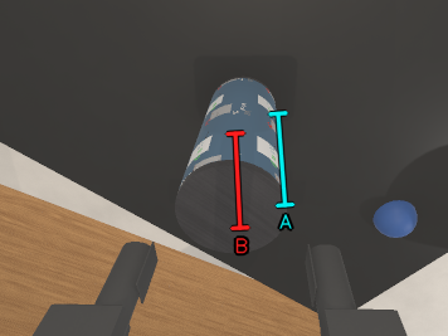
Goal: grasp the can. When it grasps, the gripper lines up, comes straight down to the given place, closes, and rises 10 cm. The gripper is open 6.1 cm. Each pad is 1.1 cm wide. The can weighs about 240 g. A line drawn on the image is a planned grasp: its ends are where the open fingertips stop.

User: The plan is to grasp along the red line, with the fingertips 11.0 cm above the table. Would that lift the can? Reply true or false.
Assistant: true
